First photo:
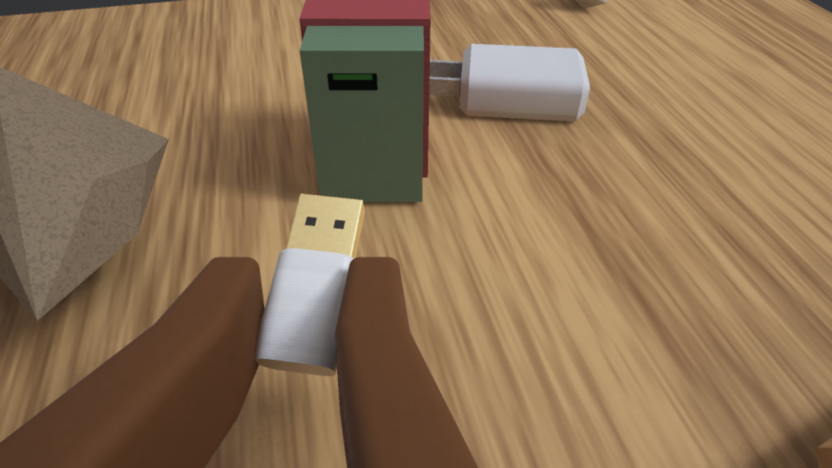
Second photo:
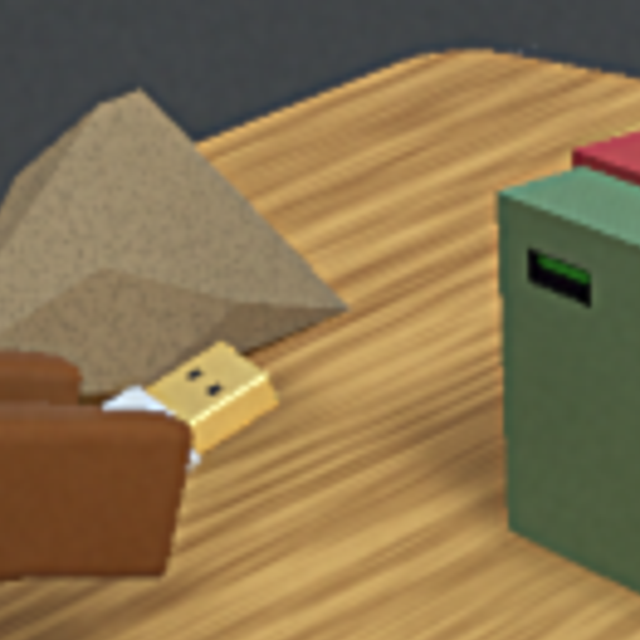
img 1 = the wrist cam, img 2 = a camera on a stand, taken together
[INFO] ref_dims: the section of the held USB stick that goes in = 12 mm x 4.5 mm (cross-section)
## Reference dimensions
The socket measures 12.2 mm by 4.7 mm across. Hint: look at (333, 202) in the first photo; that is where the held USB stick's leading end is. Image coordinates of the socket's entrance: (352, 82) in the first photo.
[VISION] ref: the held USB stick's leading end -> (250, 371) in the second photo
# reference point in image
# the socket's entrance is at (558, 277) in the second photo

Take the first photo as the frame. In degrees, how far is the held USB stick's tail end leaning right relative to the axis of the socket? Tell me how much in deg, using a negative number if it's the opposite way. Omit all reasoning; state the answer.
-3

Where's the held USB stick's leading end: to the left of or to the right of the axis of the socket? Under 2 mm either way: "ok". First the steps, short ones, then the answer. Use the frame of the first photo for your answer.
Tip at (333, 202), socket at (352, 82)
Gap along the axis ≈ 46.3 mm
Pushed straight in, it lands at (352, 82)
Its miss has a component of 0.4 px left
Scale that way ≈ 4.1 px/mm
Offset = 0.4 / 4.1 = 0.1 mm
Answer: ok

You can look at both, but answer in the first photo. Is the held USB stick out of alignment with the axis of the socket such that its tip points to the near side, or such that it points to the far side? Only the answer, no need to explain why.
Near side

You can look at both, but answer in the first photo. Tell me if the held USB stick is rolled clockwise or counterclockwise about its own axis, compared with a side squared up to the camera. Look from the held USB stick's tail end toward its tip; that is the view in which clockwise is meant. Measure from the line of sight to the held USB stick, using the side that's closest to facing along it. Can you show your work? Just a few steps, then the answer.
Across its tip, its midline runs from (302, 198) to (364, 205)
Square to the camera, that would run from (301, 194) to (364, 209)
So it's rolled about 15° counterclockwise
Answer: Counterclockwise

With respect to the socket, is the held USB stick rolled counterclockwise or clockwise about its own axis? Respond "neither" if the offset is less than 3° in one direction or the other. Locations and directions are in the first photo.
neither
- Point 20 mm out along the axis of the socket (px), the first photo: (345, 126)
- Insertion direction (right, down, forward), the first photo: [0.00, -0.68, 0.73]
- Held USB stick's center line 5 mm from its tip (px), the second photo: (216, 394)
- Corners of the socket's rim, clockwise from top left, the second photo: (527, 246), (590, 271), (591, 308), (528, 282)
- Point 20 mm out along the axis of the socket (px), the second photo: (429, 317)
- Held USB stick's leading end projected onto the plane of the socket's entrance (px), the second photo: (558, 277)
